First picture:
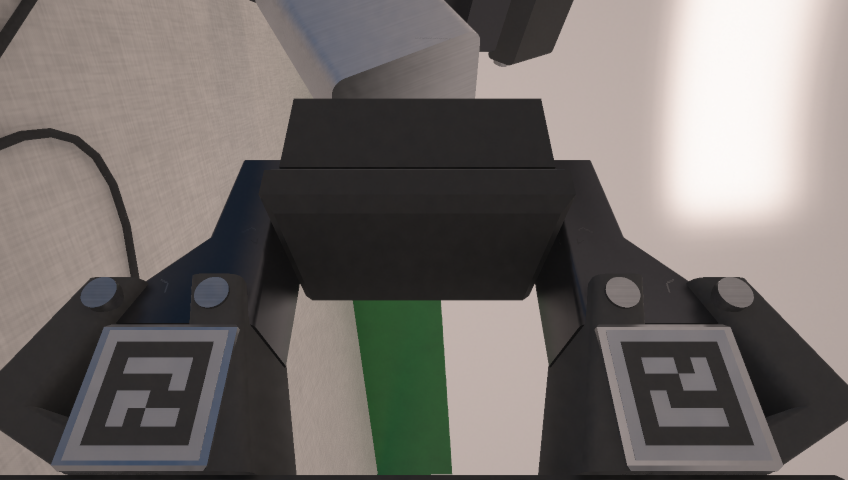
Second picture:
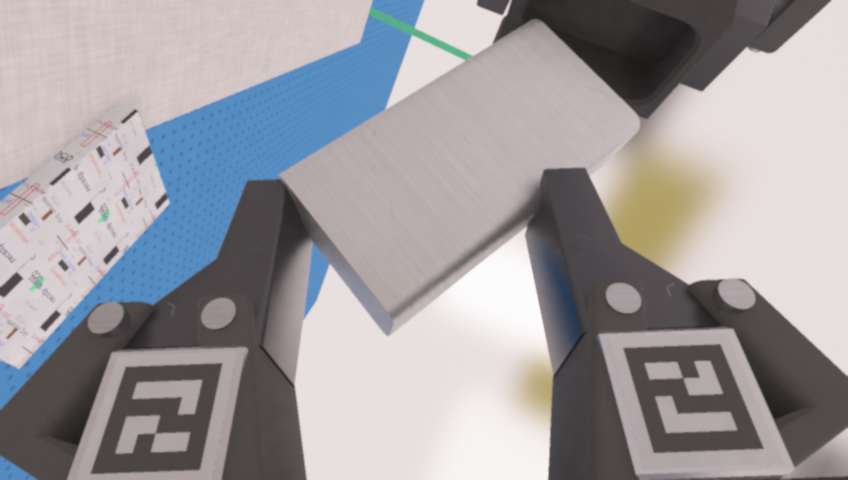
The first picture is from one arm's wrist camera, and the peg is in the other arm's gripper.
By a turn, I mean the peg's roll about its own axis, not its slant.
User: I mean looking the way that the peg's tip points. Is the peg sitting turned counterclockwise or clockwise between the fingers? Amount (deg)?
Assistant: 12° clockwise
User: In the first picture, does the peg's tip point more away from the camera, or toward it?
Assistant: Toward
